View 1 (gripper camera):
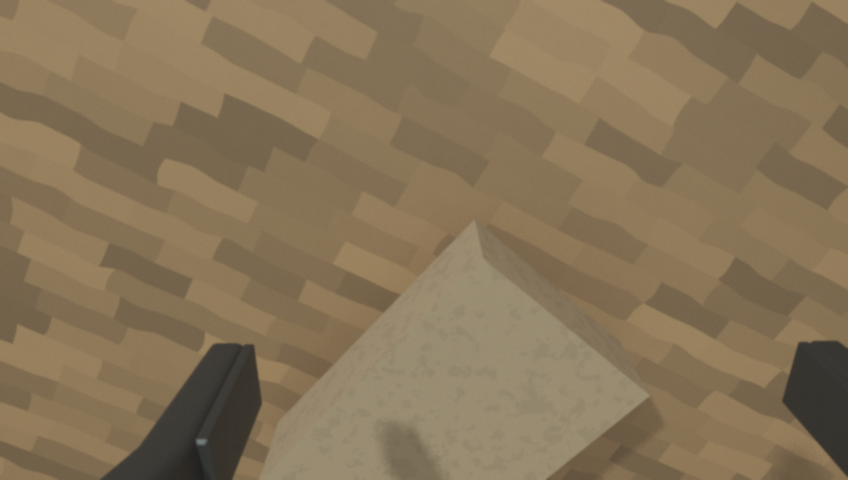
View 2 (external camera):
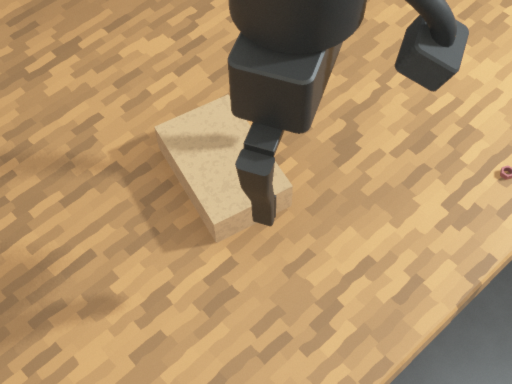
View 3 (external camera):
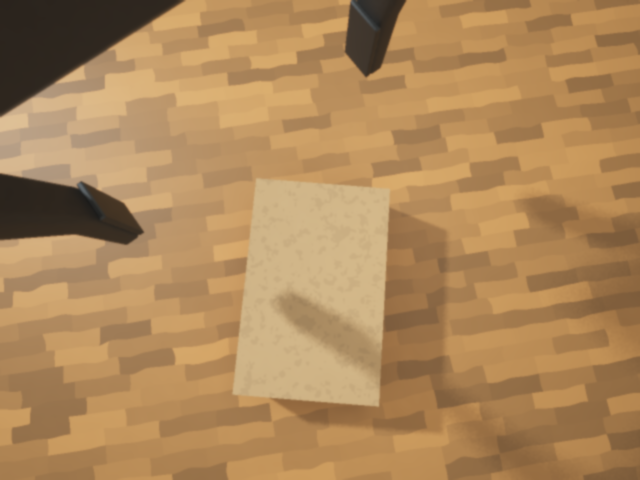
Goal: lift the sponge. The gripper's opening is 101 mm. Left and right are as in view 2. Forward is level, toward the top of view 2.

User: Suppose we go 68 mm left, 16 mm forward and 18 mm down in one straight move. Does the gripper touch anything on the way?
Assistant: No.
